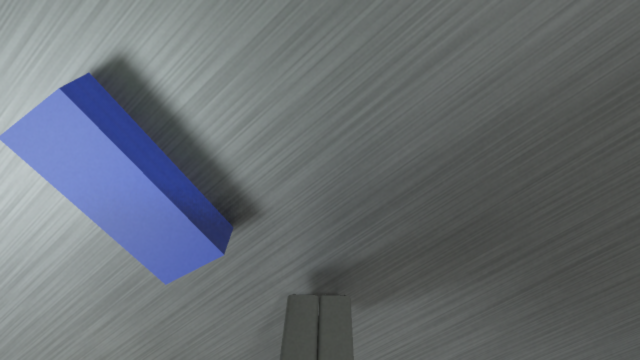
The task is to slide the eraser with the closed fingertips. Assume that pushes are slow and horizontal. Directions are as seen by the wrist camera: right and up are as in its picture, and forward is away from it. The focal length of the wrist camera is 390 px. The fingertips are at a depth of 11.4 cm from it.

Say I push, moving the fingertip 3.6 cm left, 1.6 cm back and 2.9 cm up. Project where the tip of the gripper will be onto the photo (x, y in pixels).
(175, 215)

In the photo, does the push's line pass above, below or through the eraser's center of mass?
Through it

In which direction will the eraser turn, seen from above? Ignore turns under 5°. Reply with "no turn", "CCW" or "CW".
no turn
